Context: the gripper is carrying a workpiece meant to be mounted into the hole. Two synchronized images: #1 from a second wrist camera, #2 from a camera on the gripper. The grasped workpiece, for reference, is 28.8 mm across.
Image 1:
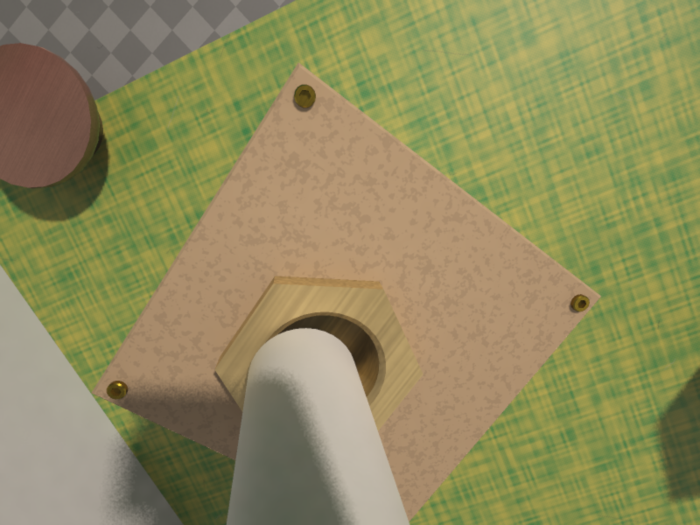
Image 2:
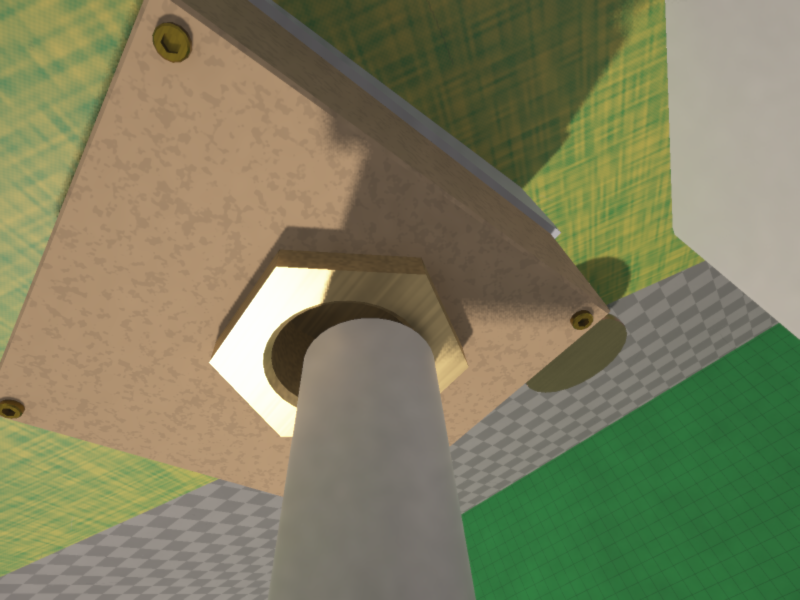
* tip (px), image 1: (302, 377)
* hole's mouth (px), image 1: (322, 371)
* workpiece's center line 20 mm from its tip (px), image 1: (307, 426)
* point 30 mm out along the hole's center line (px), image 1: (329, 449)
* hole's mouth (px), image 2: (345, 364)
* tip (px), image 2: (369, 369)
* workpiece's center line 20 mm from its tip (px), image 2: (370, 445)
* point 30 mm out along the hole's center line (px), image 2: (347, 488)
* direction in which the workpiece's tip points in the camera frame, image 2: [-0.06, -0.59, 0.80]
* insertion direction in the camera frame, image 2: [-0.11, -0.59, 0.80]
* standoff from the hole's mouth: 2 mm
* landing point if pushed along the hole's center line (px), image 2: (369, 363)
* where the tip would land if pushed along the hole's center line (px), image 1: (302, 373)
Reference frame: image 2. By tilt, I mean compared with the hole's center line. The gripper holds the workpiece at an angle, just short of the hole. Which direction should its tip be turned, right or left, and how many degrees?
Left, 3 degrees
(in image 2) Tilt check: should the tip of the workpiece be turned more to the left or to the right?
left
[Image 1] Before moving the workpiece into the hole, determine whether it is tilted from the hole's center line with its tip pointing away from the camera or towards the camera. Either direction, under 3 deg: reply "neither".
neither
